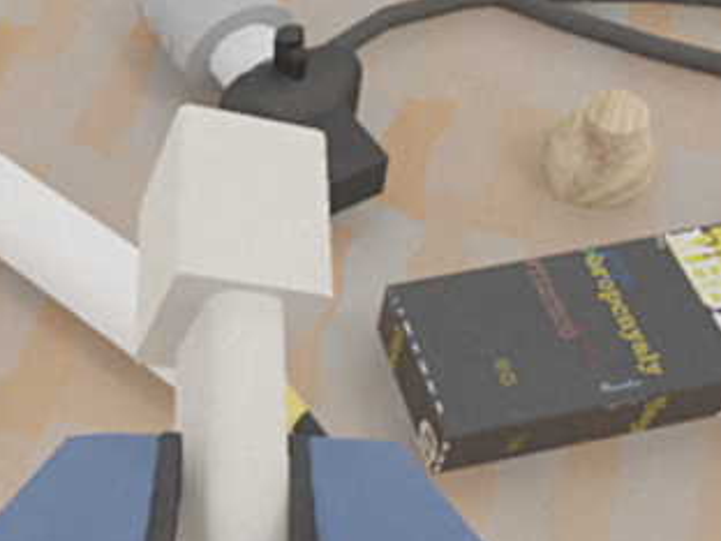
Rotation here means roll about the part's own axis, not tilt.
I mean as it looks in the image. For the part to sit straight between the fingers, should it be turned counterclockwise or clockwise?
Counterclockwise
